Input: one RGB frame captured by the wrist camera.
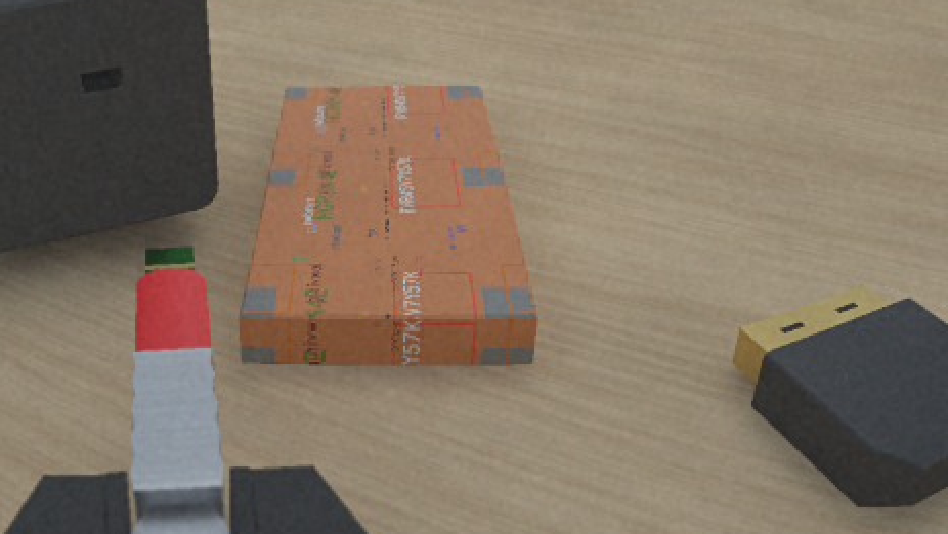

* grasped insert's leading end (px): (170, 257)
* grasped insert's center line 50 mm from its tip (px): (177, 451)
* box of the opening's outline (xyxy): [81, 67, 122, 94]
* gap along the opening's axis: 5.1 cm
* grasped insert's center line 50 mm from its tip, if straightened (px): (296, 438)
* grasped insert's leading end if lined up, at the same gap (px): (183, 181)
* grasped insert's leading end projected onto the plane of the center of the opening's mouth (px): (92, 143)
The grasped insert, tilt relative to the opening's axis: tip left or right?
right
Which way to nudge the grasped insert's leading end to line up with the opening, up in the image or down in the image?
up
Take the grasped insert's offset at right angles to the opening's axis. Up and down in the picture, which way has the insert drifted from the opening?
Down
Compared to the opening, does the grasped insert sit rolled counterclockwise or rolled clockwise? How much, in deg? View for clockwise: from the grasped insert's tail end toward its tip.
clockwise, 1°
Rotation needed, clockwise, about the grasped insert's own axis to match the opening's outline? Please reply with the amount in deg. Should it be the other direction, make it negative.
-1
